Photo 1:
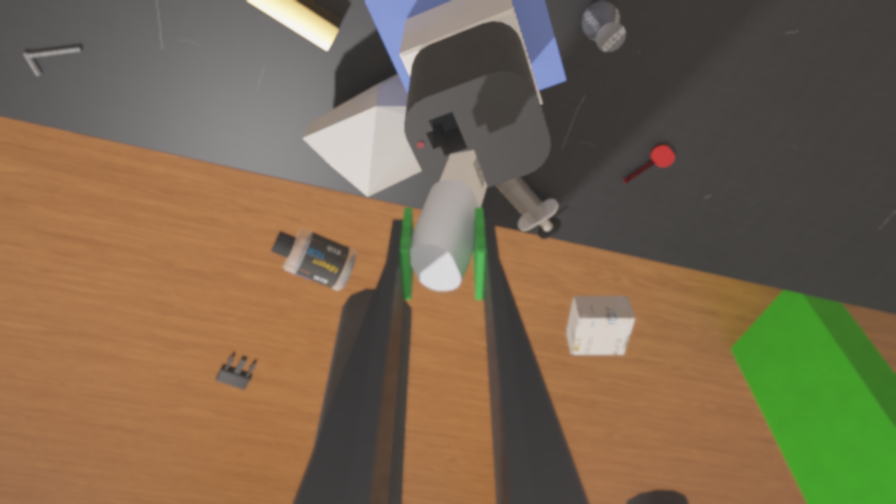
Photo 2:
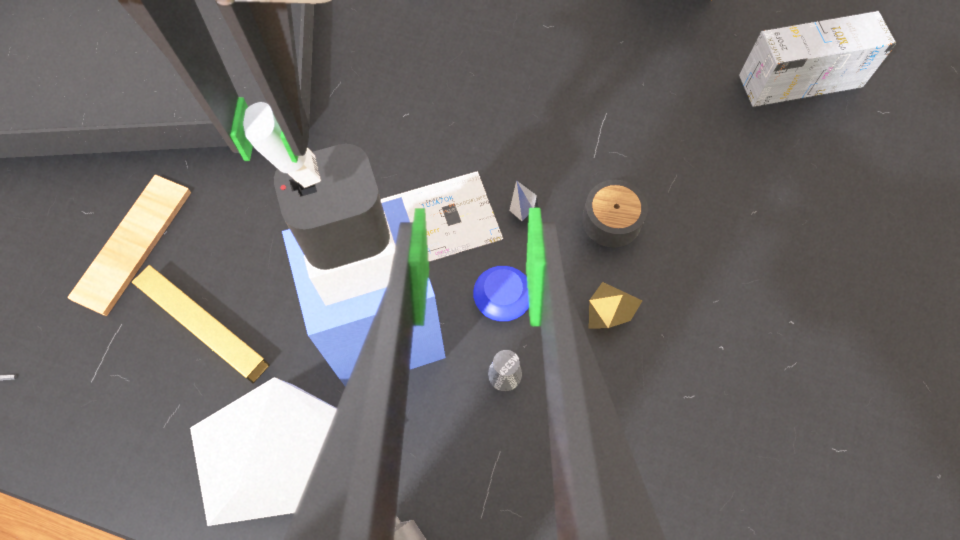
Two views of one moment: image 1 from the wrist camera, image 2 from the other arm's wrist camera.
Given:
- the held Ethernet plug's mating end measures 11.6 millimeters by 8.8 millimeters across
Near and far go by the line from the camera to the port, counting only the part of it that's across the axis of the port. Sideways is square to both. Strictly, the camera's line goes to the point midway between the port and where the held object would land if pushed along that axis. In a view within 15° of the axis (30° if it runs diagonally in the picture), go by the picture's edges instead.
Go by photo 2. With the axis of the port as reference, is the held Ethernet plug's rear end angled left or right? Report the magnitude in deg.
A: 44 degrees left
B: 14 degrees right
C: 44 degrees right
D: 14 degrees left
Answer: D

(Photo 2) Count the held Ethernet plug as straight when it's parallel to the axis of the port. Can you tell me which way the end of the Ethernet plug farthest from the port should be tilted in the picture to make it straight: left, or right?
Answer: Right

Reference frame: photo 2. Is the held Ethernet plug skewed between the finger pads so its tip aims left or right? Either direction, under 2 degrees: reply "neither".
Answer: right

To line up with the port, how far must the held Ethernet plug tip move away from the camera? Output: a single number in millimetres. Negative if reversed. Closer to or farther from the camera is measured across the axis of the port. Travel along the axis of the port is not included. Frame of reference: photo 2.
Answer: 5.4
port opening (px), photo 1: (448,134)
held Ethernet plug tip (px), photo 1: (469,169)
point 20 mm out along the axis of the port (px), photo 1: (448,172)
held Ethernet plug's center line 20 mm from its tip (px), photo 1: (452,217)
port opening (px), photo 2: (304,181)
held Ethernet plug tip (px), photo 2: (310,171)
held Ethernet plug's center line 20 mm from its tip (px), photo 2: (283,146)
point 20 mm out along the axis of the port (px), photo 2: (292,154)
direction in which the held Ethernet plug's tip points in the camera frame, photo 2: [0.24, 0.32, 0.92]
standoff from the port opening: 13.6 mm
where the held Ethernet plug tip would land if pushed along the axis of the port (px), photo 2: (317,189)
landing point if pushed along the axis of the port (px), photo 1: (467,144)
